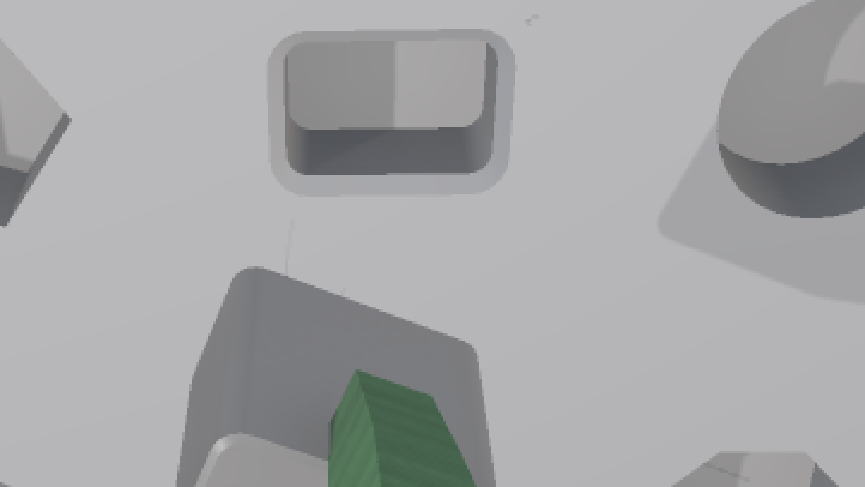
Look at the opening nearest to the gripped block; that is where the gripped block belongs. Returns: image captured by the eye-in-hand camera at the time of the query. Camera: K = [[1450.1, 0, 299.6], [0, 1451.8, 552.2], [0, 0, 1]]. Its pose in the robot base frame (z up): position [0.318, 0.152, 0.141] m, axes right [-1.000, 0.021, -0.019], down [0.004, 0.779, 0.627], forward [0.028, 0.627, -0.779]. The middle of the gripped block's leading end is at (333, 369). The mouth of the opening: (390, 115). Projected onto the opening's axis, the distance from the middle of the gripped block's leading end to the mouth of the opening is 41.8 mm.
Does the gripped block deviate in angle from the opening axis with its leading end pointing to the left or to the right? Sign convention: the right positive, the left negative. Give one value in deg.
0
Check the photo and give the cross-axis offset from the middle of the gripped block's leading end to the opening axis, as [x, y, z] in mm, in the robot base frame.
[-5.6, -3.5, 0.0]
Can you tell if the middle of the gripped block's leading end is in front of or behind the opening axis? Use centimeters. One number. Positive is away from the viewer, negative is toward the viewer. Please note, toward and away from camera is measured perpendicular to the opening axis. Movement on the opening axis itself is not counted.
+0.33
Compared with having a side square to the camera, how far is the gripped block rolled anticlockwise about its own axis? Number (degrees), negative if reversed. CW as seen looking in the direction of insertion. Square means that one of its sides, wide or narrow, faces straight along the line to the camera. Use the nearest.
-22
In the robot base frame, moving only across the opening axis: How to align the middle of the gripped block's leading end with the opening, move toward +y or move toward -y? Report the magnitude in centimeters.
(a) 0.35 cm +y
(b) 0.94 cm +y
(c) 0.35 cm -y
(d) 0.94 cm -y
c
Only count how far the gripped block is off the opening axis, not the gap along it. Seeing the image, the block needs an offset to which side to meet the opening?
The right
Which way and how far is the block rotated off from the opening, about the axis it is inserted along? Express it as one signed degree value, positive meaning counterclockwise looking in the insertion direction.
-23°
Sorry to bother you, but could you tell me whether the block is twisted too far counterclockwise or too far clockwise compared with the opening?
Clockwise
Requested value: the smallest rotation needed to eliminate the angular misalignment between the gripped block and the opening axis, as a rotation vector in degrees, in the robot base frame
[0, 0, 0]
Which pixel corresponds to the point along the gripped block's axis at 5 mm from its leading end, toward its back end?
(333, 404)
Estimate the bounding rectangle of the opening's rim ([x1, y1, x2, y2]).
[282, 45, 501, 182]
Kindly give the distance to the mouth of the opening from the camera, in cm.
15.0 cm
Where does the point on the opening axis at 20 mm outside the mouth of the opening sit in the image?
(396, 204)
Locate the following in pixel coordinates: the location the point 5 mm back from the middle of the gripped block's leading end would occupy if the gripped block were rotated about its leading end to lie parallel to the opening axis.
(333, 404)
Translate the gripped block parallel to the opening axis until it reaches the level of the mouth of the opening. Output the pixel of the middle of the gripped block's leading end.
(333, 150)
